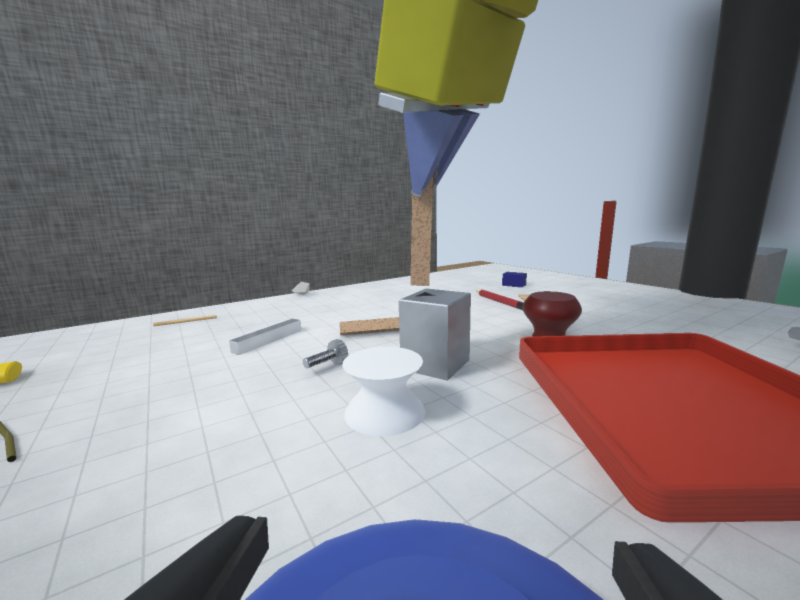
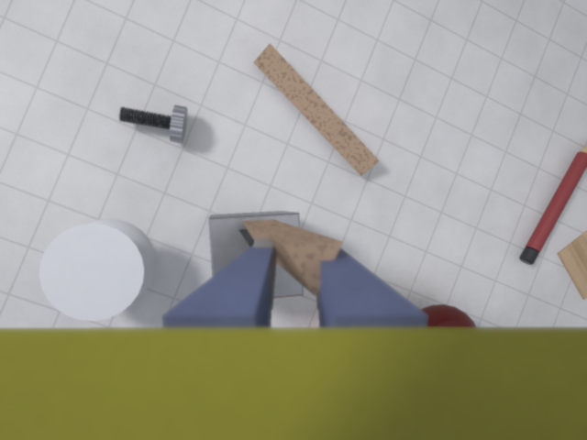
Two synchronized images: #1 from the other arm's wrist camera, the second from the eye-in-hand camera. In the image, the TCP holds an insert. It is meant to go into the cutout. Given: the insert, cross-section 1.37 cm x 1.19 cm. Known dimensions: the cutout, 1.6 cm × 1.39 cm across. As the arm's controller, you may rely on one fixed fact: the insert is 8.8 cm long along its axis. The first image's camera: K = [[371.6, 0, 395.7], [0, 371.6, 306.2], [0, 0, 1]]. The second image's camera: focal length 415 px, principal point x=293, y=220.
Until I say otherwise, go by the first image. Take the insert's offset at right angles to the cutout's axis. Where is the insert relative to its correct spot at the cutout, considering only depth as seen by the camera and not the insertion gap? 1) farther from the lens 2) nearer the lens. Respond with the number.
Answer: 1

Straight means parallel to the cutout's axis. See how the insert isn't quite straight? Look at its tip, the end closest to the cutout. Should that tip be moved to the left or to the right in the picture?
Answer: Right

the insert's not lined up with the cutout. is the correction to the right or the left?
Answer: to the right

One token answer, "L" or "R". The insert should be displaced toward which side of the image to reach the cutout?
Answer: R

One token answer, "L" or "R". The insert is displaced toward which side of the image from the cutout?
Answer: L
